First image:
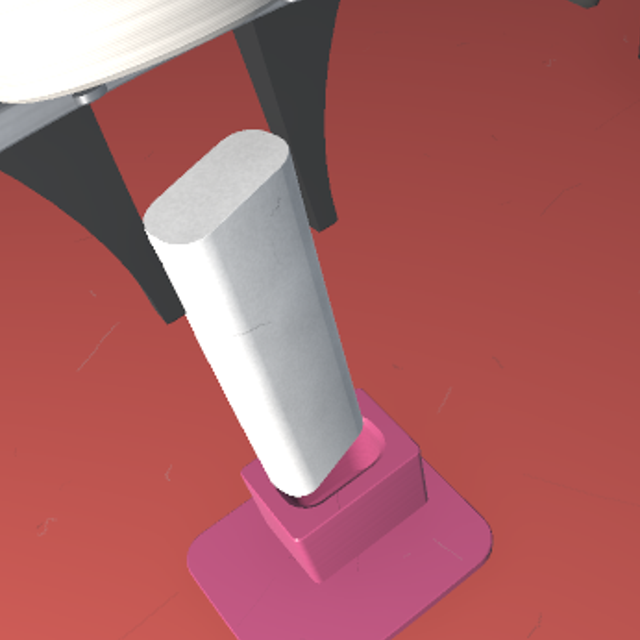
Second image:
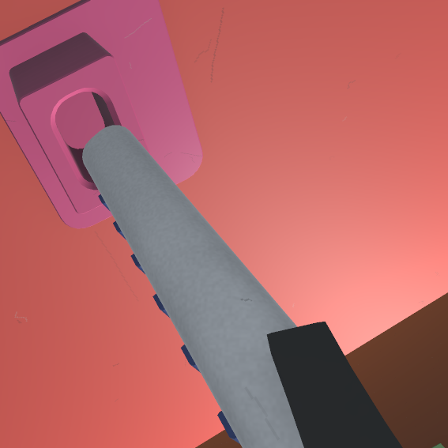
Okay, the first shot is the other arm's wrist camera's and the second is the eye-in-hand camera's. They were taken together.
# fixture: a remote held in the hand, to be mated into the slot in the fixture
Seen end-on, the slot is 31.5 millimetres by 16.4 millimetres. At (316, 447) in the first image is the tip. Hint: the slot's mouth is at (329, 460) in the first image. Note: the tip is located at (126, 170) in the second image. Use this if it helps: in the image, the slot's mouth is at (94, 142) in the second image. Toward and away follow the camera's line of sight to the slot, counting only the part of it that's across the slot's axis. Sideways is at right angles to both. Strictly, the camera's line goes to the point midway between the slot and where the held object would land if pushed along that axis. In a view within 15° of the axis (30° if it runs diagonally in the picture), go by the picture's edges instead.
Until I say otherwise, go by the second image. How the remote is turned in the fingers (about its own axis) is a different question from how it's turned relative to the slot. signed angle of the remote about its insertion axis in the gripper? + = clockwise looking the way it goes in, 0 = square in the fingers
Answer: -17°
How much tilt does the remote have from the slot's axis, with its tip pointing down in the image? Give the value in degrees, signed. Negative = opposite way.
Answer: -1
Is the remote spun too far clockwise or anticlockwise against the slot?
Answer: anticlockwise
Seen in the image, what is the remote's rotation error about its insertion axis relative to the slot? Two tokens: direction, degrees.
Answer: anticlockwise 16
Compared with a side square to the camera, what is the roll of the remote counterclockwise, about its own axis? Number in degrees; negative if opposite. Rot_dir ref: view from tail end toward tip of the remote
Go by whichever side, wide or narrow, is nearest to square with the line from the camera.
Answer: 5
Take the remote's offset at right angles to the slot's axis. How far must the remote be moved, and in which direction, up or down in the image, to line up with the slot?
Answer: 1.9 mm up
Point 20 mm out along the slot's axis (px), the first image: (316, 423)
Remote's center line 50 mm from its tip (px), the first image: (273, 338)
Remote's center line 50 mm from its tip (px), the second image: (211, 289)
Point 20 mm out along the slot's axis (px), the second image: (111, 171)
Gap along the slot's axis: 17.1 mm
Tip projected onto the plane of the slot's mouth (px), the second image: (110, 146)
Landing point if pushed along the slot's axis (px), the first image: (327, 477)
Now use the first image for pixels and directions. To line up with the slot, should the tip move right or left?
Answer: Right
